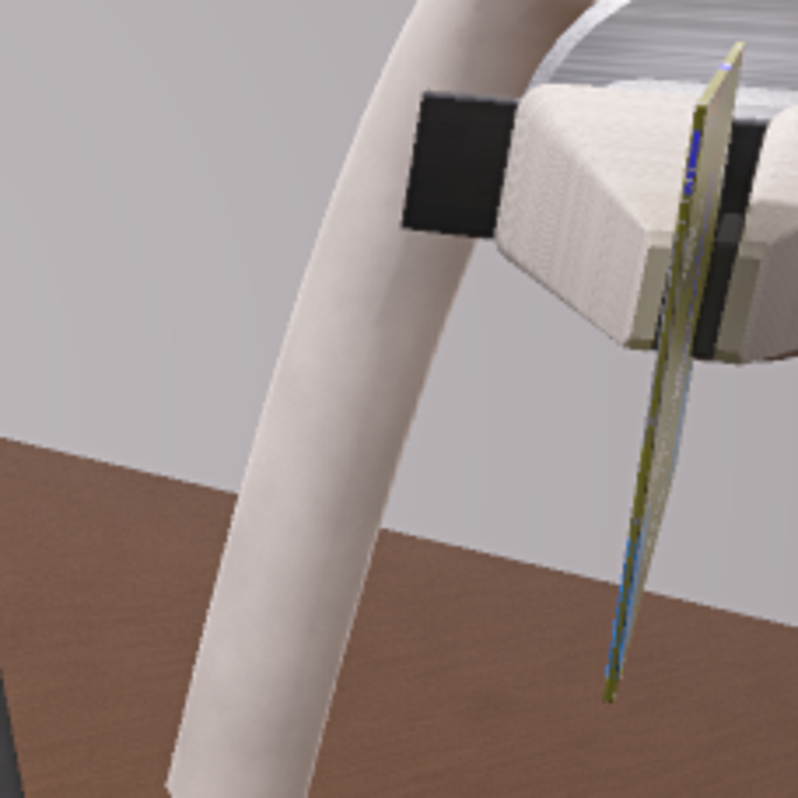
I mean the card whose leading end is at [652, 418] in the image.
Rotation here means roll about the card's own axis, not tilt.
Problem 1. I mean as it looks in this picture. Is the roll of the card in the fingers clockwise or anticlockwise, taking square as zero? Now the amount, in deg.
3° anticlockwise

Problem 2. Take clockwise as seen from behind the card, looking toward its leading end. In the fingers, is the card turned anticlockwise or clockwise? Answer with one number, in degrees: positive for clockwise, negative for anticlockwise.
3

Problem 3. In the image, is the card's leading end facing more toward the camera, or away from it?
Toward

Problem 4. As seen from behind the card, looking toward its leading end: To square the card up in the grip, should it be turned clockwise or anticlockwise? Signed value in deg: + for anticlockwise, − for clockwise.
3
